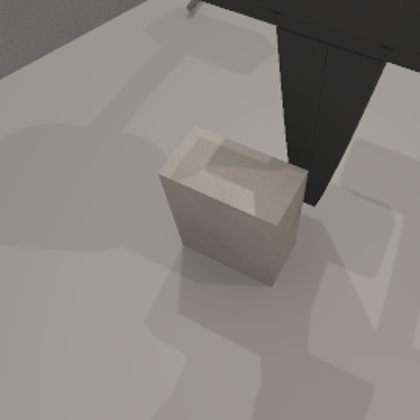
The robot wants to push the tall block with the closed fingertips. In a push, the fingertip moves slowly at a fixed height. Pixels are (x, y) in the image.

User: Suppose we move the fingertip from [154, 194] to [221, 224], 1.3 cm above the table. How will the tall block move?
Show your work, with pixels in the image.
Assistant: In the image, it goes mostly right.
The center of mass is at [236, 213]. Projected to the push's height, it's at [238, 232].
The push's line passes through the center of mass.
Pushing right, through the center of mass, slides it with almost no turn.
Answer: It slides along with almost no turn.
